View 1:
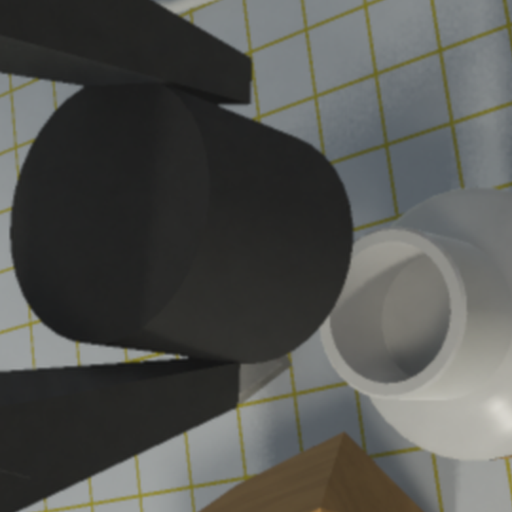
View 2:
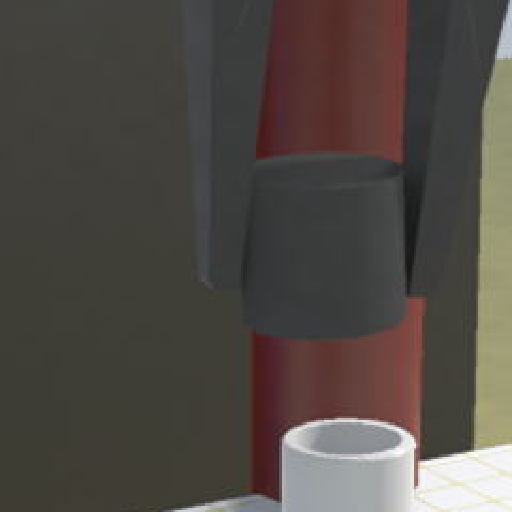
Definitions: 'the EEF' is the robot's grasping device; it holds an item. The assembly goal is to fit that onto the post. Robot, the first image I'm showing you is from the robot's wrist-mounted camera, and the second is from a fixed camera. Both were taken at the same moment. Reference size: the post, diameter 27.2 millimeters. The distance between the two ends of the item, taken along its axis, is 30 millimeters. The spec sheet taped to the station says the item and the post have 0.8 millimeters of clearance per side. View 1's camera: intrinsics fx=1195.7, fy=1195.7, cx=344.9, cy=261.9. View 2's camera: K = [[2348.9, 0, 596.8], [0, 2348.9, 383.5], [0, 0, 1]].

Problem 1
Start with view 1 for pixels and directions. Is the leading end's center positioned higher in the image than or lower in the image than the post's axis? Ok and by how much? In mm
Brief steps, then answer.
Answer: Leading end at (256, 247), post at (388, 312)
Gap along the axis ≈ 27.7 mm
Pushed straight on, it lands at (362, 266)
Its miss has a component of 41.2 px toward the top of the picture
Scale that way ≈ 6.34 px/mm
Offset = 41.2 / 6.34 = 6.5 mm
Answer: Higher, 6.5 mm

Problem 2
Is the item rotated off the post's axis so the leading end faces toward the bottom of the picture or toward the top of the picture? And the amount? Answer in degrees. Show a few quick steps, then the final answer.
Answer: Leading end at (256, 247)
20 mm back along its center line: (160, 222)
If it were straight, that would be at (159, 229)
The difference has a component of 7.6 px toward the top of the picture
At about 7.91 px/mm, that's 7.6 / 7.91 = 1.0 mm
Its rear end leans asin(1.0 / 20) = 3° that way, so its leading end points toward the bottom of the picture
Answer: Down, 3 deg

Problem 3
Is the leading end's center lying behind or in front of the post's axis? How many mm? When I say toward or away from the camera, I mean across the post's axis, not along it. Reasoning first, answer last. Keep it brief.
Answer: View 1: leading end at (256, 247), post at (388, 312)
View 2: leading end at (324, 317), post at (348, 438)
Let g be the gap along the axis, d the offset away from view 1's camera, and s the offset downward in view 1
s ≈ -6.5 mm
In view 1 it looks 19.4 mm out along the axis: 0.52 g + 0.85 d + 0.03 s = 19.4
In view 2 it looks 24.1 mm out along the axis: 0.95 g - 0.3 d + 0.07 s = 24.1
Solving: g = 27.8 mm, d = 6.1 mm
Answer: Behind, 6.1 mm
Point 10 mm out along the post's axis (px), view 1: (353, 307)
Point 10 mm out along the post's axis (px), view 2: (349, 392)
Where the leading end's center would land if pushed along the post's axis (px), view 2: (323, 449)
